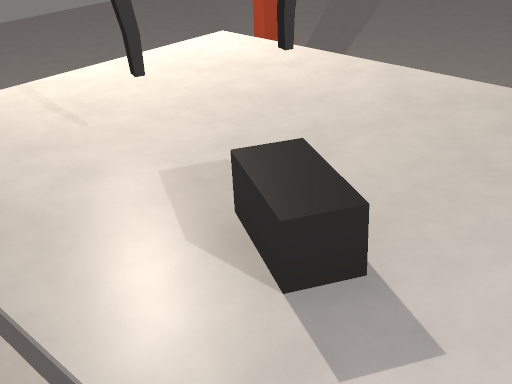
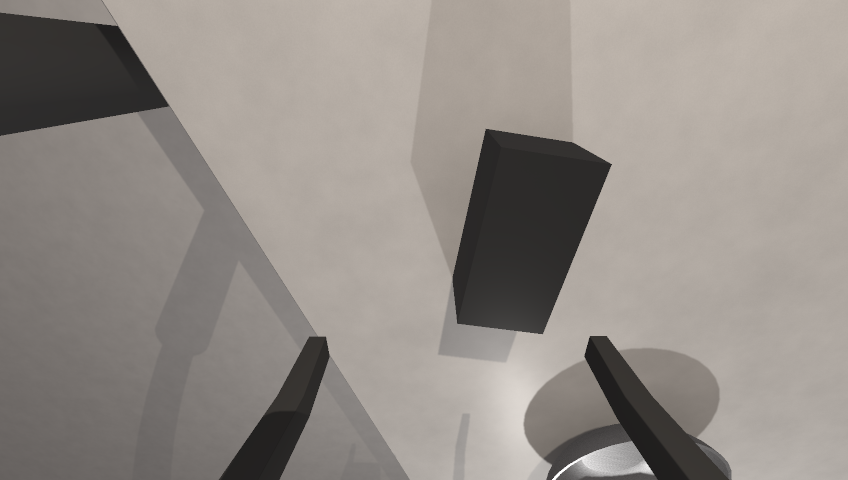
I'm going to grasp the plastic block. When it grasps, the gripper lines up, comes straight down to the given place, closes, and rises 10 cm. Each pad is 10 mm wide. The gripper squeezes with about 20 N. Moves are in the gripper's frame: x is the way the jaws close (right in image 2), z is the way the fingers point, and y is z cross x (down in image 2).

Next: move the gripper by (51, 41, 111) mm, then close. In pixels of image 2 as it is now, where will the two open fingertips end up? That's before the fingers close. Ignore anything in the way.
(447, 275) and (583, 274)

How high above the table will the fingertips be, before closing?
34 mm

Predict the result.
It's held firmly, and lifts cleanly.

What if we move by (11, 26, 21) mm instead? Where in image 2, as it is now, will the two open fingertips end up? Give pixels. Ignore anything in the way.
(371, 354) and (581, 354)

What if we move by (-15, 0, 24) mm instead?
(308, 306) and (530, 306)

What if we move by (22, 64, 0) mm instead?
(395, 449) and (606, 450)

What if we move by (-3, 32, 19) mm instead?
(341, 367) and (549, 367)

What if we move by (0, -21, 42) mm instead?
(344, 244) and (558, 243)

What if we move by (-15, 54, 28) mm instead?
(328, 384) and (514, 384)

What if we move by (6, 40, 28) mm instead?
(365, 363) and (559, 363)

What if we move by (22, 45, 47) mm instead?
(401, 344) and (575, 344)
